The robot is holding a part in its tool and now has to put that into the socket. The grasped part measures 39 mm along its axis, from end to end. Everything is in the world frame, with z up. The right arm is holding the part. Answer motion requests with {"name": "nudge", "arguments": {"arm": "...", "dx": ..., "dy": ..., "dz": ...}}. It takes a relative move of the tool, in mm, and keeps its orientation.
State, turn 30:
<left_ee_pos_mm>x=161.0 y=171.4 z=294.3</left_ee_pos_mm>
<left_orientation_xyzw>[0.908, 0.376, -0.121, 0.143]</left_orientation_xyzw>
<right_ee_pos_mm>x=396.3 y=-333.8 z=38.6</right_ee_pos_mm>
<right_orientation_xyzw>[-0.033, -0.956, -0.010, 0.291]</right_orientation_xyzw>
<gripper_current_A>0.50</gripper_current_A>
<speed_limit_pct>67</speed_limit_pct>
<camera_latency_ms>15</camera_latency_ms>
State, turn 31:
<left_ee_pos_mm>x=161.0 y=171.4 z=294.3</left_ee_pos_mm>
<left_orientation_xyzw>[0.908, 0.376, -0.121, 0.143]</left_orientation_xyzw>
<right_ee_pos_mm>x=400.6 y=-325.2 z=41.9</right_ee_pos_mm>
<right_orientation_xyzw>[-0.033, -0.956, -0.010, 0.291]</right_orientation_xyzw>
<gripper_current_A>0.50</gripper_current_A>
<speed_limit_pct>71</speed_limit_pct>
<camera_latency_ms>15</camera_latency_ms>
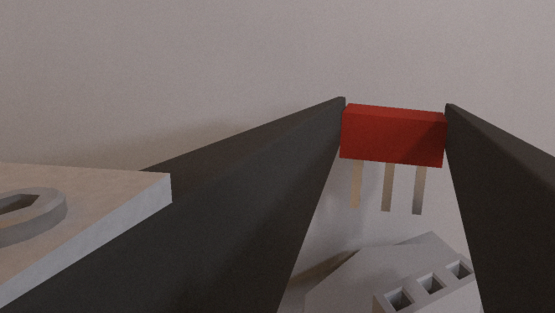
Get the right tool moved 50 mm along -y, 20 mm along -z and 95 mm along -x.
{"name": "nudge", "arguments": {"arm": "right", "dx": -95.0, "dy": -50.0, "dz": -20.0}}
